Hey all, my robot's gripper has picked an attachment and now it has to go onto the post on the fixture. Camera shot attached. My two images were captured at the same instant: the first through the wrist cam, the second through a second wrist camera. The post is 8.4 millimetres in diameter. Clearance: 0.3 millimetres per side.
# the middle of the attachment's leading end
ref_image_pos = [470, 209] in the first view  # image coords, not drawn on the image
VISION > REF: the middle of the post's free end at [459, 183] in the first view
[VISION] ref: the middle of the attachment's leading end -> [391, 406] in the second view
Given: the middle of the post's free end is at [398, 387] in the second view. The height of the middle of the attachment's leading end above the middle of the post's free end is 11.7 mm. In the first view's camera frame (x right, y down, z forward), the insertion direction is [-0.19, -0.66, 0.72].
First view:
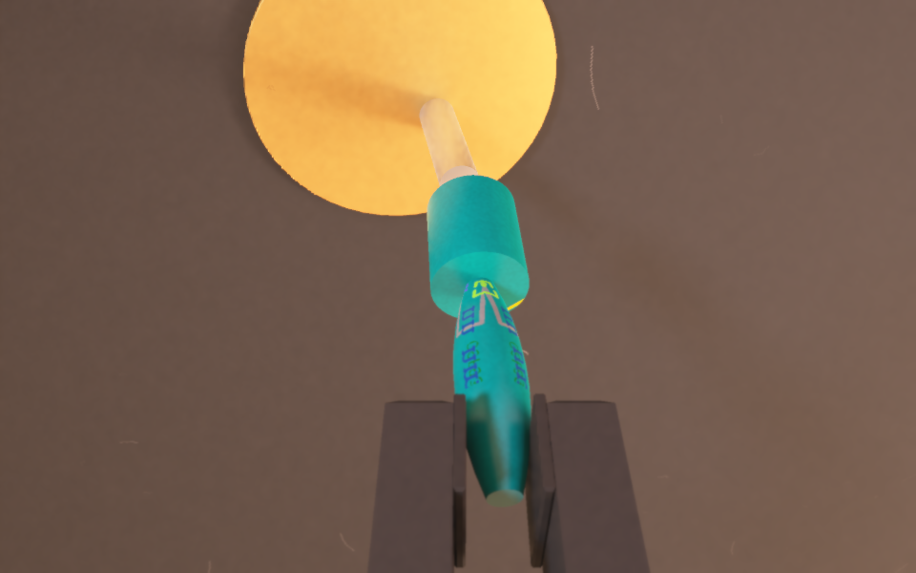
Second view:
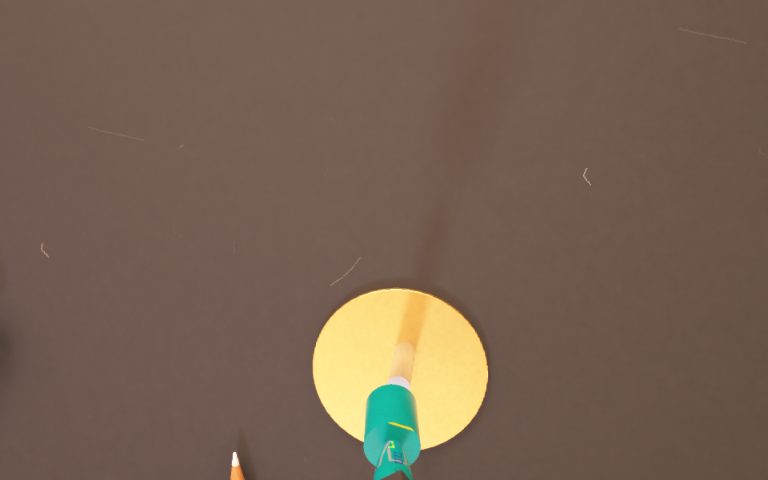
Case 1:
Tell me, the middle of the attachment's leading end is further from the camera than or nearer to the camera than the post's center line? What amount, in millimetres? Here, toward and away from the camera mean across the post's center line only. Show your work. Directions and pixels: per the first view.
The first view: leading end at [470, 209], post at [459, 183]
The second view: leading end at [391, 406], post at [398, 387]
Let g be the gap along the axis, d the offset away from the first view's camera, and s the offset to the right in the first view
s ≈ 0.4 mm
In the first view it looks 5.6 mm out along the axis: 0.58 g + 0.81 d = 5.6
In the second view it looks 6.5 mm out along the axis: 0.48 g - 0.73 d - 0.49 s = 6.5
Solving: g = 11.7 mm, d = -1.5 mm
Answer: Nearer, 1.5 mm
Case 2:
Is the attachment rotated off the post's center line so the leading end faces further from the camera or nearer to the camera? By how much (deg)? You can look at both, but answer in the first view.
Nearer, 2 degrees
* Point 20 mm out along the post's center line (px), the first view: [479, 242]
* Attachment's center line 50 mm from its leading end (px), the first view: [497, 433]
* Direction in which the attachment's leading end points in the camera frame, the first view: [-0.07, -0.72, 0.69]
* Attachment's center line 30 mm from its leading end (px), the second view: [392, 467]
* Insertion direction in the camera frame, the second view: [0.11, -0.23, 0.97]
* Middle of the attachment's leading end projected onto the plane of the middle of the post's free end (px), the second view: [394, 389]
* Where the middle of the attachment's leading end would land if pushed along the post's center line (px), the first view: [459, 176]
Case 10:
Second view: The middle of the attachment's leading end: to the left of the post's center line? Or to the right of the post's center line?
Left
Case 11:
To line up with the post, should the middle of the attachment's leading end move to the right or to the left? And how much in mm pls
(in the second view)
Right, 1.1 mm
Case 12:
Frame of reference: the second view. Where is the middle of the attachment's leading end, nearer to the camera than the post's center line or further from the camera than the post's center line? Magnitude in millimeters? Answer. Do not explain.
Further, 1.0 mm
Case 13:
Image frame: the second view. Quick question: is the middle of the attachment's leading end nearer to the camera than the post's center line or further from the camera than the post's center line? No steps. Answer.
Further
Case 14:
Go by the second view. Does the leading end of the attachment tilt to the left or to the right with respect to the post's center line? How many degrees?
Left, 7 degrees
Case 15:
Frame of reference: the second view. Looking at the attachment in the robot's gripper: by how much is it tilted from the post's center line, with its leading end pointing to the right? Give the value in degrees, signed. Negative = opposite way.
-7
